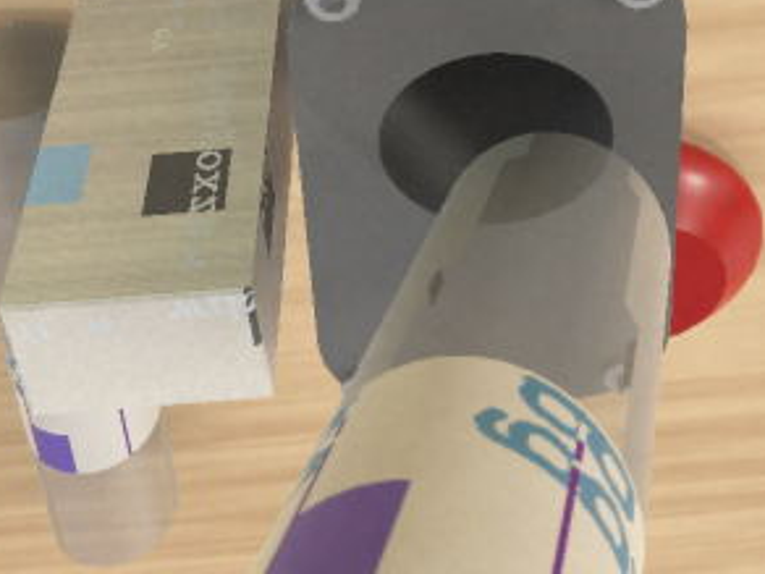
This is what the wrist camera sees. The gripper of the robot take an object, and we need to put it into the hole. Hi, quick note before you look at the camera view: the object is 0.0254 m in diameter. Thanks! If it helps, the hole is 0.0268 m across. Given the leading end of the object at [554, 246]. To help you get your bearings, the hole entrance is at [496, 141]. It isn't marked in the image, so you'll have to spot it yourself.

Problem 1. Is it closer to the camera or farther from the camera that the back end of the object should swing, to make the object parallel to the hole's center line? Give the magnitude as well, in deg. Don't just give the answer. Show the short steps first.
If it were straight, the object would be seen about 50° from end-on
It's seen about 20° from end-on
Its back end leans 50 - 20 = 30° closer to the camera, so its leading end points farther from the camera
Answer: Farther, 30°
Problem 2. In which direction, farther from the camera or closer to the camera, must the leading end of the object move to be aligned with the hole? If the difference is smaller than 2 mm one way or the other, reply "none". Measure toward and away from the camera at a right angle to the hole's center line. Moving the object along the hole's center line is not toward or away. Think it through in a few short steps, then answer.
Leading end at [554, 246], hole at [496, 141]
Gap along the axis ≈ 10.5 mm
Pushed straight in, it lands at [546, 172]
Its miss has a component of 34.7 px farther from the camera
Scale that way ≈ 6.28 px/mm
Offset = 34.7 / 6.28 = 5.5 mm
Answer: Closer
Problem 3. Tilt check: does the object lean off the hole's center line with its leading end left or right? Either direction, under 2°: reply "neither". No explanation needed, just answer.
Right
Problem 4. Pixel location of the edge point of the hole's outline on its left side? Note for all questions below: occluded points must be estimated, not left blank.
[378, 150]
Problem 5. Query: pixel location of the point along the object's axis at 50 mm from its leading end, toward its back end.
[487, 470]
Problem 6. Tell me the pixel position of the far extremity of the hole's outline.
[503, 223]
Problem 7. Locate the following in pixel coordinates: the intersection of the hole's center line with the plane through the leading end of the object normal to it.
[500, 215]
